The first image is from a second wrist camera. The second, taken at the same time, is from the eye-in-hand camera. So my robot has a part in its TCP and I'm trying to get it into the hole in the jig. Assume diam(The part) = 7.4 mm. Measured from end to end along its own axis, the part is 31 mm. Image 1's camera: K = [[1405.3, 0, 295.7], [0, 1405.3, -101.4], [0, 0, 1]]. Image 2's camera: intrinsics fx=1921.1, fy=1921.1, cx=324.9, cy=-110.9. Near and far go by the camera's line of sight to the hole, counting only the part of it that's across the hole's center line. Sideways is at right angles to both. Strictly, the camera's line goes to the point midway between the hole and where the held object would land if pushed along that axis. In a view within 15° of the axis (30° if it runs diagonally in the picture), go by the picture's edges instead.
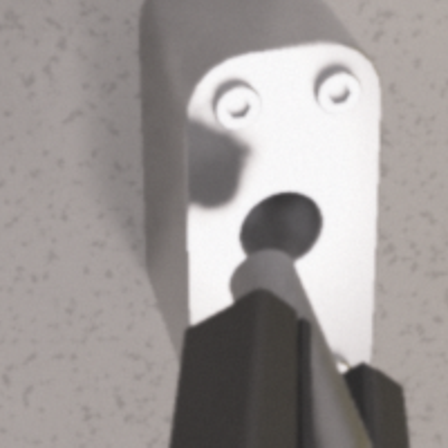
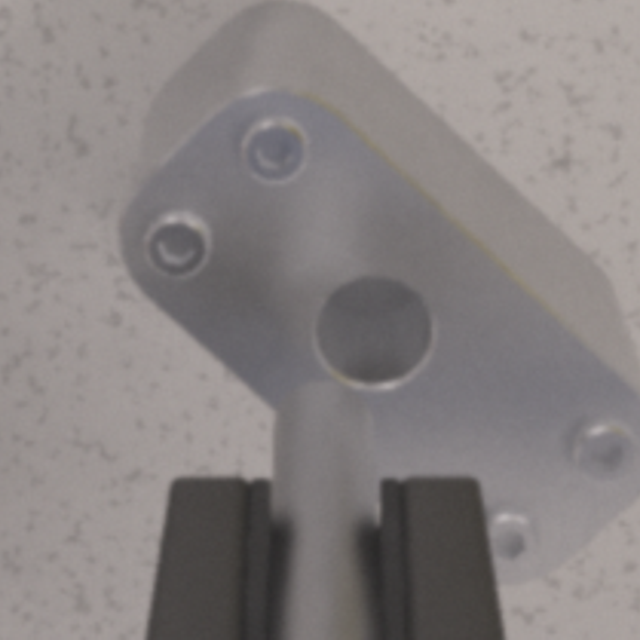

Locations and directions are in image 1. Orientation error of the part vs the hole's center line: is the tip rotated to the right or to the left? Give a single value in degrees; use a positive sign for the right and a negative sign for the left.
3
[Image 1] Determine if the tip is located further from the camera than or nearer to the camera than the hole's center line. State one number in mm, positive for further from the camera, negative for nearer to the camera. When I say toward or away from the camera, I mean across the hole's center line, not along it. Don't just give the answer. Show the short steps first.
Image 1: tip at (262, 279), hole at (281, 229)
Image 2: tip at (322, 424), hole at (374, 332)
Let g be the gap along the axis, d the offset away from image 1's camera, and s the offset to the right in image 1
s ≈ -4.1 mm
In image 1 it looks 3.5 mm out along the axis: 0.61 g + 0.8 d + 0.02 s = 3.5
In image 2 it looks -4.2 mm across the axis (right is positive): 0.91 d + 0.42 s = -4.2
Solving: g = 9.4 mm, d = -2.7 mm
=> -2.7
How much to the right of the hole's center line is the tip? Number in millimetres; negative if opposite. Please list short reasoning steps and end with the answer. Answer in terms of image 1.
Tip at (262, 279), hole at (281, 229)
Gap along the axis ≈ 9.4 mm
Pushed straight in, it lands at (238, 229)
Its miss has a component of 38.1 px to the left
Scale that way ≈ 9.33 px/mm
Offset = 38.1 / 9.33 = 4.1 mm
=> -4.1
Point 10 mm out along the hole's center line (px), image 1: (309, 283)
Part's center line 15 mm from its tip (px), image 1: (301, 382)
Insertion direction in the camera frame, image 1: [-0.30, -0.34, 0.89]
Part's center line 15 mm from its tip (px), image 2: (324, 548)
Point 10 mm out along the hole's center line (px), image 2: (377, 393)
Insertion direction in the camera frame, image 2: [0.00, -0.23, 0.97]
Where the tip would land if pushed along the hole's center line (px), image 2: (322, 365)
